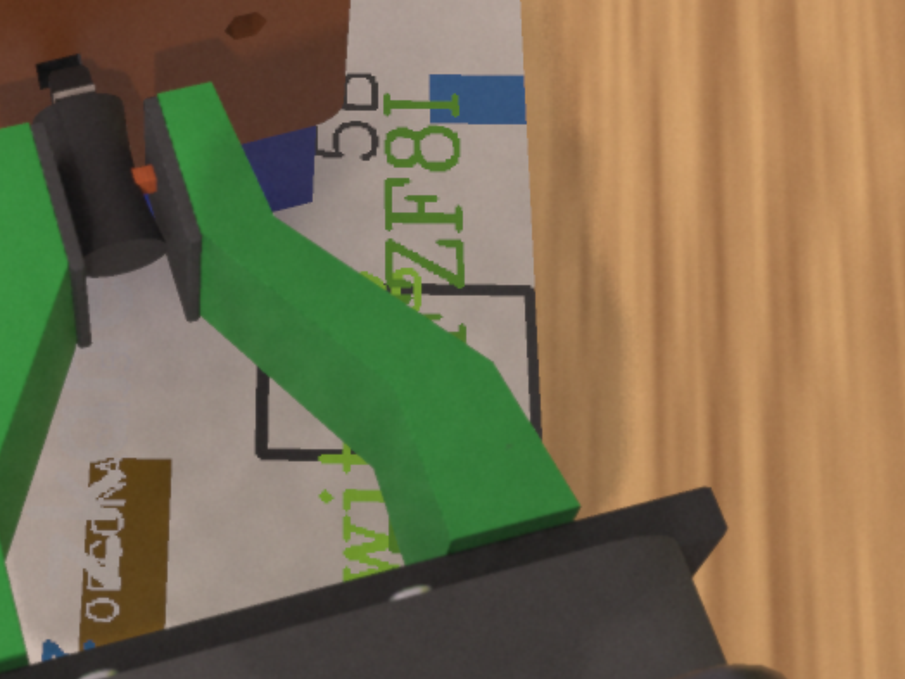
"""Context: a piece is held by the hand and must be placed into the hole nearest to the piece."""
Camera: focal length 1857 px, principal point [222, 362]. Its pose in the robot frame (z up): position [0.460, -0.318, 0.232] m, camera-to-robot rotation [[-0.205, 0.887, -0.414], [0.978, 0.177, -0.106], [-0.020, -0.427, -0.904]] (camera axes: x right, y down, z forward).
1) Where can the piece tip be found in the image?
[67, 77]
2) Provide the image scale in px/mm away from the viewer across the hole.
4.4
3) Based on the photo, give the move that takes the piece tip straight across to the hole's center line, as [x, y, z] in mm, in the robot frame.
[0.3, -0.6, -1.4]
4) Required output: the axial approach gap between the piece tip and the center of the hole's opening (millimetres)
2.1 mm
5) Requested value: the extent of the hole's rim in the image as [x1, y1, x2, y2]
[34, 52, 84, 90]
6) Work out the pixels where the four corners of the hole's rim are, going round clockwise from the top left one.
[34, 64], [80, 52], [84, 79], [40, 90]
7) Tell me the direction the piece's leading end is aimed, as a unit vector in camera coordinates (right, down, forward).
[-0.27, -0.87, 0.42]
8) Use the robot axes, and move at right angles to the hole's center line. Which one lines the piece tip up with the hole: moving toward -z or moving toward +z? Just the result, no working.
-z
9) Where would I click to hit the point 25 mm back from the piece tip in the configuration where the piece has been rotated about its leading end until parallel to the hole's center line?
[115, 239]
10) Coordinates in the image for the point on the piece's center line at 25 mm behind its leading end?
[115, 239]
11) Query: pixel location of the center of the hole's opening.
[60, 71]
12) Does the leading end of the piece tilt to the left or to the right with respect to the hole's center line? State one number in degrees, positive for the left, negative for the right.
0
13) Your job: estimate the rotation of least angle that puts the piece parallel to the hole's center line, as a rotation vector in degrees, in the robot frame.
[0, 0, 0]
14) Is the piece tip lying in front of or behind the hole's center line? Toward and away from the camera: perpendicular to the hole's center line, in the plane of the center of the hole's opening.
In front
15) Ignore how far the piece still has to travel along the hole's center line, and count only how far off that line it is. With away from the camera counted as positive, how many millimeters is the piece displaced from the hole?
-1.3 mm
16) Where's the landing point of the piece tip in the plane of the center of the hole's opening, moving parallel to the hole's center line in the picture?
[63, 64]
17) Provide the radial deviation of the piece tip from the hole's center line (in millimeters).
1.5 mm
